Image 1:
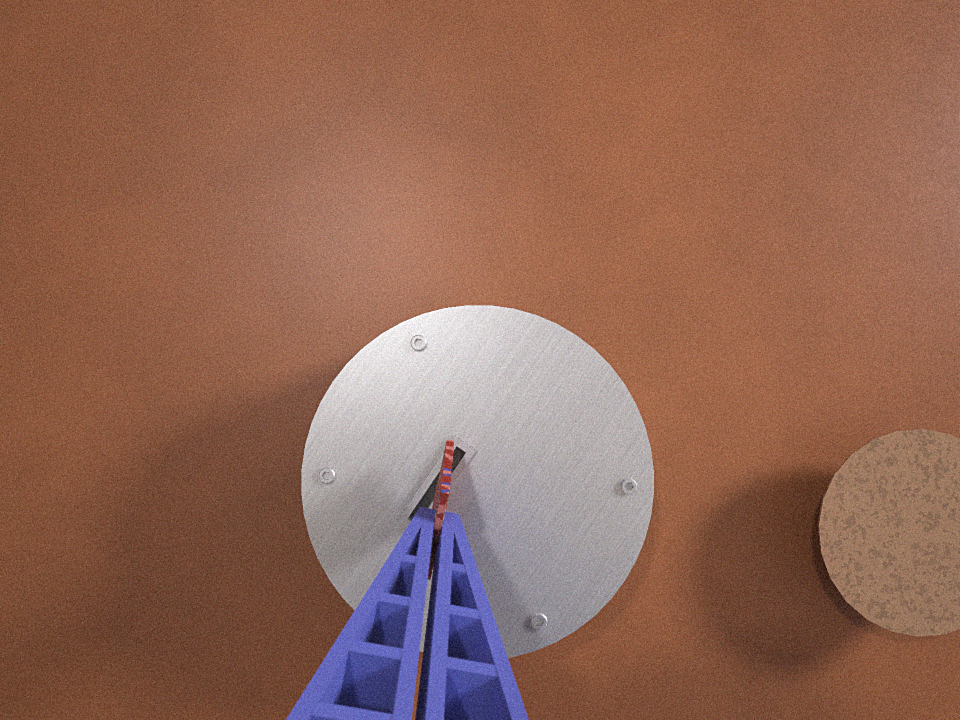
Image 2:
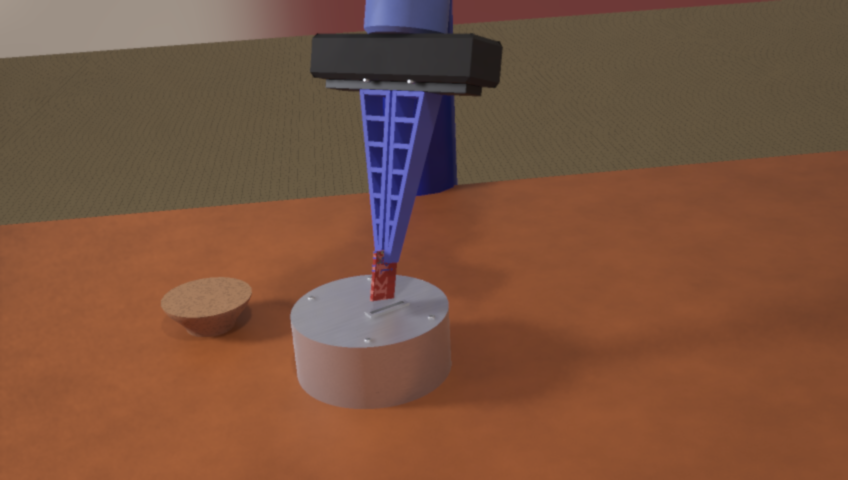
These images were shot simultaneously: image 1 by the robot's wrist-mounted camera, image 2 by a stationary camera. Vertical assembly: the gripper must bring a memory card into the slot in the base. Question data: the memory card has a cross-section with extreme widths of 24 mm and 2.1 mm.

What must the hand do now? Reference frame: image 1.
Swing the memory card's tail end 20 degrees toward the top of the picture, pivoting on its leading end. Twist it 22 degrees clockwise, as seen from its tail end. Shift the memory card 1.8 mm to the left and 2.7 mm toward the bottom of the picture. Then push it straight in.

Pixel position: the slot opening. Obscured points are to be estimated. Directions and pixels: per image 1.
(436, 485)

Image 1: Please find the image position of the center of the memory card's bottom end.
(442, 478)

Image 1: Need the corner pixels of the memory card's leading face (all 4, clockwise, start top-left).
(446, 438), (454, 440), (437, 516), (430, 515)

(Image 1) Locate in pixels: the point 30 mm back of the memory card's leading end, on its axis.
(436, 532)

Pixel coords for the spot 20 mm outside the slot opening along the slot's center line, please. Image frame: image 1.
(432, 494)

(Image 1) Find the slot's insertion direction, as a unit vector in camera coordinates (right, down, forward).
[-0.02, 0.06, 1.00]

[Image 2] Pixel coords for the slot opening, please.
(387, 307)

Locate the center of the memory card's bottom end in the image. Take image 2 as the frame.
(382, 299)

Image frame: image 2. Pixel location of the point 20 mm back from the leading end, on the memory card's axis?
(384, 268)

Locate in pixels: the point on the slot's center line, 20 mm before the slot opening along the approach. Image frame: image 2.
(385, 279)

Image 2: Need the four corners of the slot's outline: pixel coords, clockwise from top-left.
(369, 312), (402, 300), (404, 302), (371, 313)

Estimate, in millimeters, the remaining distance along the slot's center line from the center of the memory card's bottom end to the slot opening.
6.5 mm

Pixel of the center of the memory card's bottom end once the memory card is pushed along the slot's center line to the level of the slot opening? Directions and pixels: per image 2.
(382, 308)

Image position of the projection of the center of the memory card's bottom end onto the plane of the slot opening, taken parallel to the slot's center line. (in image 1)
(443, 476)

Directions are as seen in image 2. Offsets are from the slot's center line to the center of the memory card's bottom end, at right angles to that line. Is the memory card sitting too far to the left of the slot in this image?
Yes

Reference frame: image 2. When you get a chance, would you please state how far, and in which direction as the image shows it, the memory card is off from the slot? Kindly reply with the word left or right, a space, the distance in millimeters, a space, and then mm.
left 2.8 mm

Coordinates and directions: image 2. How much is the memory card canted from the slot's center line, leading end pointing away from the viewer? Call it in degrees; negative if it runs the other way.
-18

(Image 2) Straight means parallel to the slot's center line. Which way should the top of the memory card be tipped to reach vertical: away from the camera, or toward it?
toward

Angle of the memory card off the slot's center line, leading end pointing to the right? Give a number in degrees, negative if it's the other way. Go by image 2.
-9
